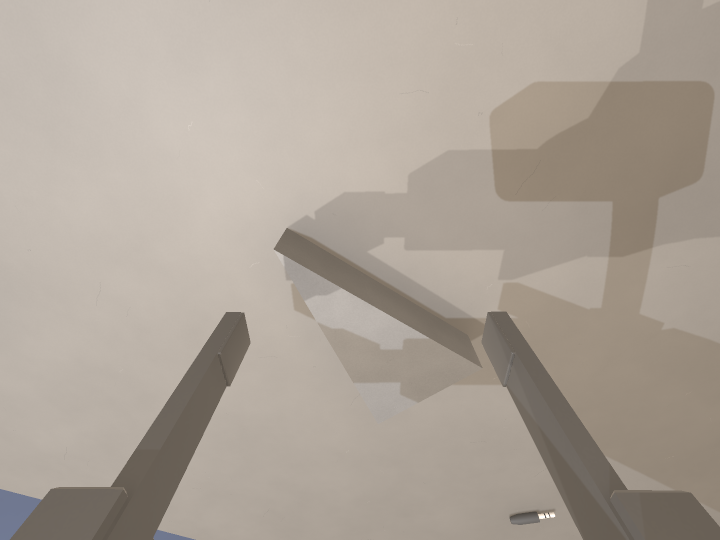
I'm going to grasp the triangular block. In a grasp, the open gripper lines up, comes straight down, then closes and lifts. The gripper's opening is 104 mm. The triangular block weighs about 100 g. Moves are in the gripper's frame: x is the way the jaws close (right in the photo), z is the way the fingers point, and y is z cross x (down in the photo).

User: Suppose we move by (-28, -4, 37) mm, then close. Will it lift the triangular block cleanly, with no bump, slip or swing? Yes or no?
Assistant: Yes
